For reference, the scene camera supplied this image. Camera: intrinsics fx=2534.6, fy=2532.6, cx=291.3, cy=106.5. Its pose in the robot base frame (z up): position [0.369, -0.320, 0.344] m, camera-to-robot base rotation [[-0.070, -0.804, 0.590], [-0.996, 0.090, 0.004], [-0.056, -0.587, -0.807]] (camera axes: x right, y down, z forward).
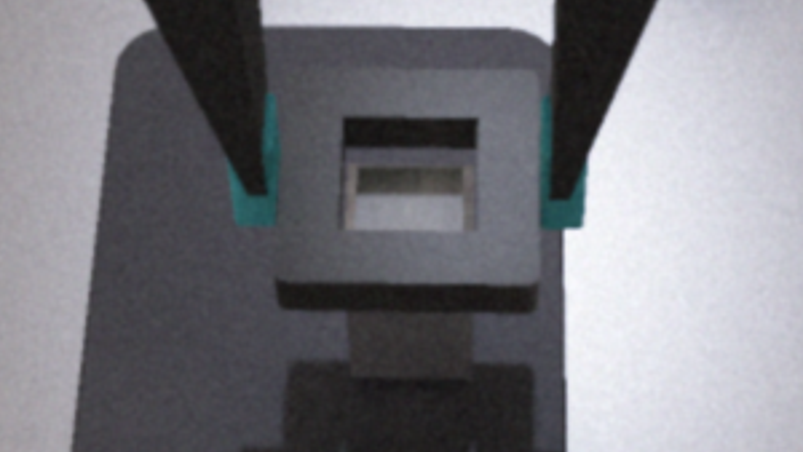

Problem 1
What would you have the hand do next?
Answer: It's lined up and straight, so guide it straight on.

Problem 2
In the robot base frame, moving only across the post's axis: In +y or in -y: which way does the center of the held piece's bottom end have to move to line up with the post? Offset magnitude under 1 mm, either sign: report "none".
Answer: none

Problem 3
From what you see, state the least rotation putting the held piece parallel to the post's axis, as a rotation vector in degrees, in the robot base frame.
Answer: [0, 0, 0]

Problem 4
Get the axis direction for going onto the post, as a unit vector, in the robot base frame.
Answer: [0.00, 0.00, -1.00]

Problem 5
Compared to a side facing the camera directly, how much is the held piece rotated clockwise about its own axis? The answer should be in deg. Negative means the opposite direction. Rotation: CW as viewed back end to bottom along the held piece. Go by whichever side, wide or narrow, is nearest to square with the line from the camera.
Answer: 3

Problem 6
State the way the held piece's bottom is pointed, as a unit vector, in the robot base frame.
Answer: [0.00, 0.00, -1.00]

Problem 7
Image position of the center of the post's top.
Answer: (409, 211)

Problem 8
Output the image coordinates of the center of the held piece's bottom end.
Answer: (410, 204)

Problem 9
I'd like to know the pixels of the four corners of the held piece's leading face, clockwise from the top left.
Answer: (289, 100), (537, 102), (539, 315), (275, 311)

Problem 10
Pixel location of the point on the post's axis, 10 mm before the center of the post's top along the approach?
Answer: (408, 180)

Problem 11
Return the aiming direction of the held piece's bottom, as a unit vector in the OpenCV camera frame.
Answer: [0.06, 0.59, 0.81]

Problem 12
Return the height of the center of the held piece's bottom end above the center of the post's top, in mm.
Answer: 2.8 mm

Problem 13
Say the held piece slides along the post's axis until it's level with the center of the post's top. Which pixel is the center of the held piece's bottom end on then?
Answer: (410, 212)
